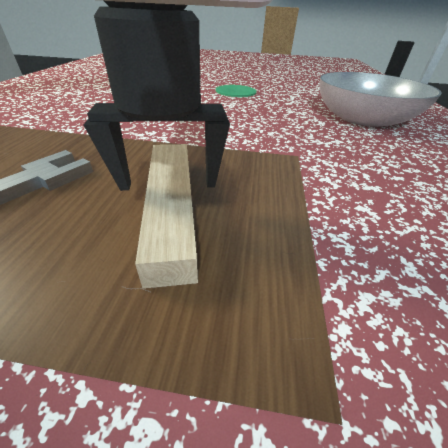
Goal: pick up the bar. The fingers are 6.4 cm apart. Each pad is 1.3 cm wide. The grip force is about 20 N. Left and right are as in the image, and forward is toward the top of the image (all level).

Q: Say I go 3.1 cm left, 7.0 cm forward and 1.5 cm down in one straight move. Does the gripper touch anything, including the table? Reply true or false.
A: true
